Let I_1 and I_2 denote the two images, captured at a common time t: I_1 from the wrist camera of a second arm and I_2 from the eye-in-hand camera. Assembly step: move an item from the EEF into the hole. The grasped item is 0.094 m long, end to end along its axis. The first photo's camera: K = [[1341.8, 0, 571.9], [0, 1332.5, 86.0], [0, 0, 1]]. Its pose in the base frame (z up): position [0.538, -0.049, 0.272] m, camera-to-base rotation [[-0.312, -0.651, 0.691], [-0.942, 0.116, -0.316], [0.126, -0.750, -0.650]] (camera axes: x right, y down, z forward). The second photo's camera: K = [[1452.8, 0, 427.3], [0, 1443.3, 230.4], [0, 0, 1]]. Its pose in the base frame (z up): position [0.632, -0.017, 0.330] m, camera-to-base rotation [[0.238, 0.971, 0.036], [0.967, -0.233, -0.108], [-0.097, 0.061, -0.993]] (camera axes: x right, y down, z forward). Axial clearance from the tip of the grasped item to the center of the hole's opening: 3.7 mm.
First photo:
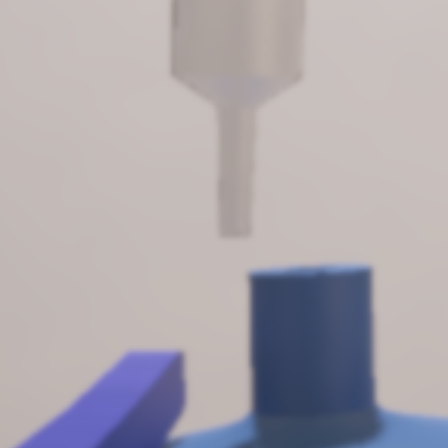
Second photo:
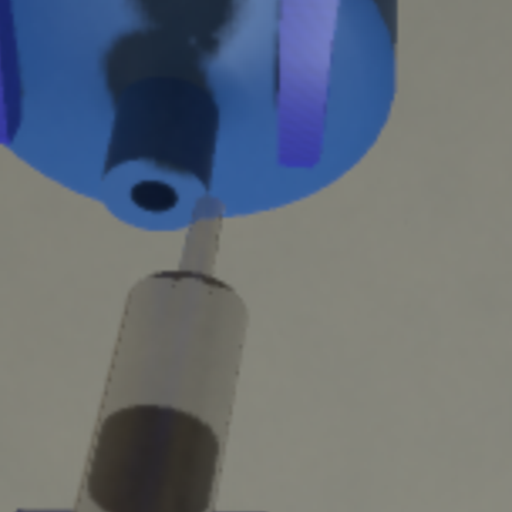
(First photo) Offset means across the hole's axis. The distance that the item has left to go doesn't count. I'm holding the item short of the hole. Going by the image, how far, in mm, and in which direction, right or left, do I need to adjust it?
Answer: 7 mm, right
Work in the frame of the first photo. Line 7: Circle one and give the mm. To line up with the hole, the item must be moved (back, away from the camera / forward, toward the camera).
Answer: Back, away from the camera, 1 mm
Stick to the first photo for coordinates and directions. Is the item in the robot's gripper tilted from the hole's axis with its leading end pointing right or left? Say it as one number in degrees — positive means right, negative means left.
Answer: -2
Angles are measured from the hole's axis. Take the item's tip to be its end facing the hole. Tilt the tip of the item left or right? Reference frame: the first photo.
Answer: Right
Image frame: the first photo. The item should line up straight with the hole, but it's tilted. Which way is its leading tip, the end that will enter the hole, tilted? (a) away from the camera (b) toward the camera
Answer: a
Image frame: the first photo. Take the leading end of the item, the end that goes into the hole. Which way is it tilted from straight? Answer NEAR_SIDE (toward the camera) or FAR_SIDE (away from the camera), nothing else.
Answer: FAR_SIDE
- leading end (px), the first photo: (235, 235)
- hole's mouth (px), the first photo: (310, 268)
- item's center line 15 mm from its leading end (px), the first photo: (237, 83)
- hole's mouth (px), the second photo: (154, 196)
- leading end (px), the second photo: (209, 205)
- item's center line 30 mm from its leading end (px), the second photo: (163, 423)
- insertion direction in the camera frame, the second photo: [0.00, -0.75, 0.66]
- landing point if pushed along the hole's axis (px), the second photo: (213, 181)
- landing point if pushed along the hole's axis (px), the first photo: (235, 273)
